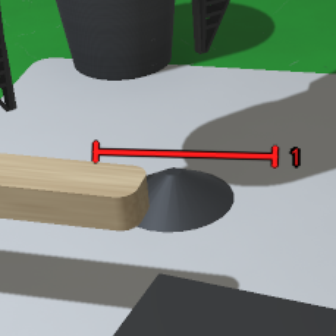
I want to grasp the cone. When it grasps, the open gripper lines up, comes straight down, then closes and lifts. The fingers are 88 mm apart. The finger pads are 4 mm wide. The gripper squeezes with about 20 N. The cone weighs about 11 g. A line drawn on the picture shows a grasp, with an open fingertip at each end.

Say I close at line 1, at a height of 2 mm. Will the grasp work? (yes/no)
no
